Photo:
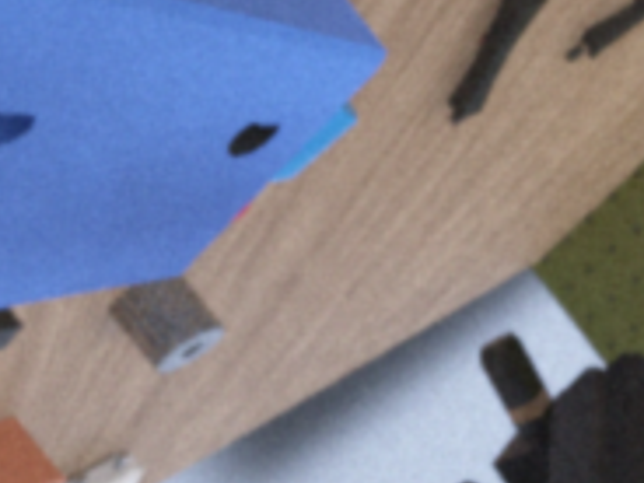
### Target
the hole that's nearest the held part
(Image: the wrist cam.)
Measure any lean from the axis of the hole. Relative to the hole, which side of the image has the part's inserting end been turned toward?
Right

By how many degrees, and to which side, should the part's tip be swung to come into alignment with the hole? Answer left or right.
9 degrees, left

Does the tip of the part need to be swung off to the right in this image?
No.

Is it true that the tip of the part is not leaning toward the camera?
No

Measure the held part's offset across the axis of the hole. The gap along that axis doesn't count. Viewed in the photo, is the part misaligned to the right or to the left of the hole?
Right

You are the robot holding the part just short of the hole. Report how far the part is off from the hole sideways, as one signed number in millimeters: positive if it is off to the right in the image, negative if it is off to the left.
+6.1 mm

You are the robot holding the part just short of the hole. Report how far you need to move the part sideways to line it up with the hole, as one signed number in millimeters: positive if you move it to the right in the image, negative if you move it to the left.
-6.1 mm

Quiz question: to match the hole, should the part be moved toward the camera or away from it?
Toward it

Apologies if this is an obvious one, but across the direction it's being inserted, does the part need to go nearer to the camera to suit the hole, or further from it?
nearer

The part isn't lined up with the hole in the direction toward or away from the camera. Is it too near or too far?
Too far
